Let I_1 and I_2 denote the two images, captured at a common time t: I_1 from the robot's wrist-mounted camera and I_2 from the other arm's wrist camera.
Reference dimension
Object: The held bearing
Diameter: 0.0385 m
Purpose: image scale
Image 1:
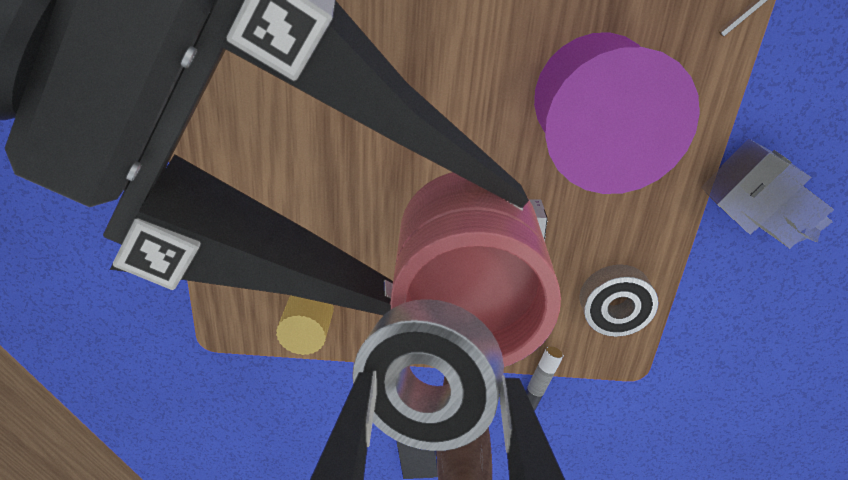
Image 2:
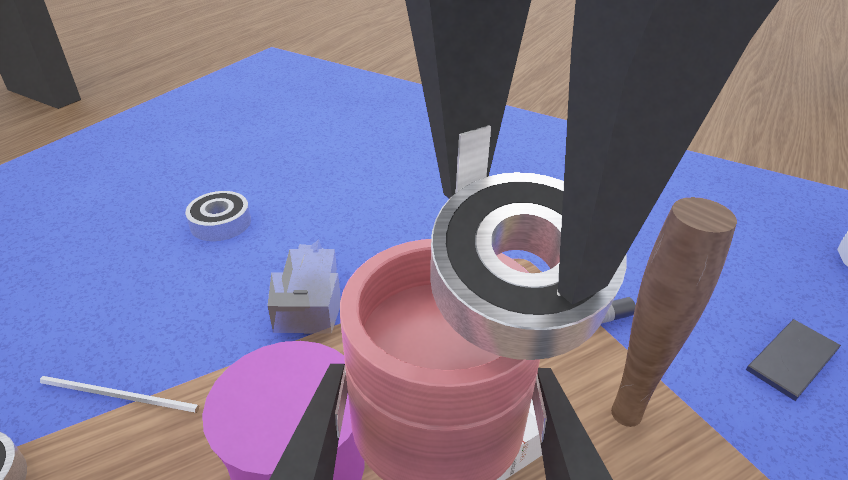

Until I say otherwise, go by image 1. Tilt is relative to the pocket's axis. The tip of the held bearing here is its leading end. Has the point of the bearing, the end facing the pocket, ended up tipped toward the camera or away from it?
Away from it
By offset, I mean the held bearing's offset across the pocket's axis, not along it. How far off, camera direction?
10.8 mm too far from the camera.
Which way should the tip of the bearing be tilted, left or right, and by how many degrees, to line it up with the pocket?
Left, 12 degrees
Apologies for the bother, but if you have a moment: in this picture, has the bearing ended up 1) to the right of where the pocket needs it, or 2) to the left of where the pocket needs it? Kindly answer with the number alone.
2
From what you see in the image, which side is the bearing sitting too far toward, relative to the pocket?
The left
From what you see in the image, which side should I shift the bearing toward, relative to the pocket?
The right
